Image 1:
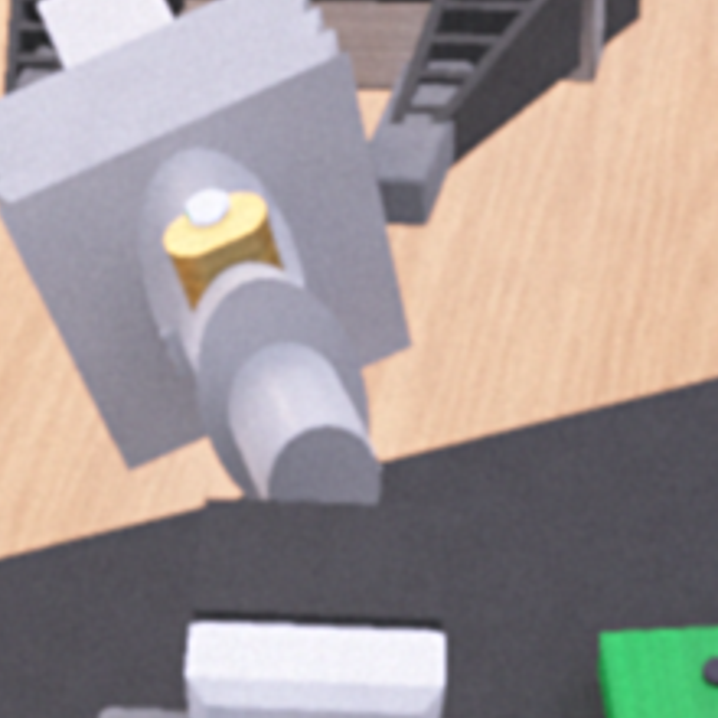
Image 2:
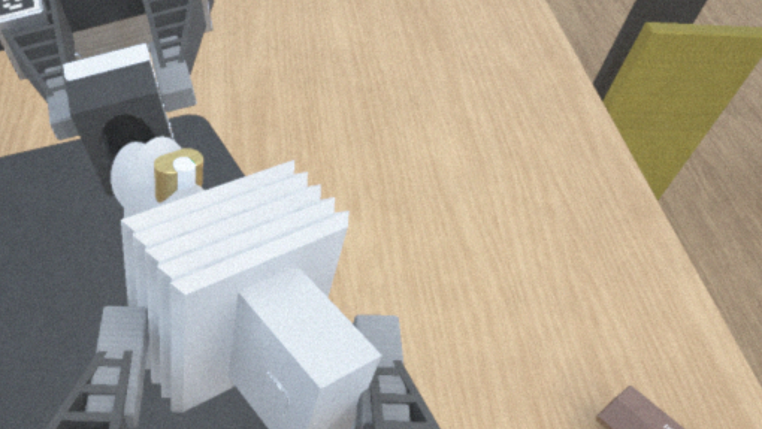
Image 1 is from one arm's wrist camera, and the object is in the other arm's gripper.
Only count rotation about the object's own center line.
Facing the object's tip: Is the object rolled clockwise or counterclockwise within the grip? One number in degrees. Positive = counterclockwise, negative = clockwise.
5
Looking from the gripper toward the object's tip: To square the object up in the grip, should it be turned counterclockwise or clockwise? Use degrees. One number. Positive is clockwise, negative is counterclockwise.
-5
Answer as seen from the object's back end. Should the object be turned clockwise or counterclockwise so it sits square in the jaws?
counterclockwise
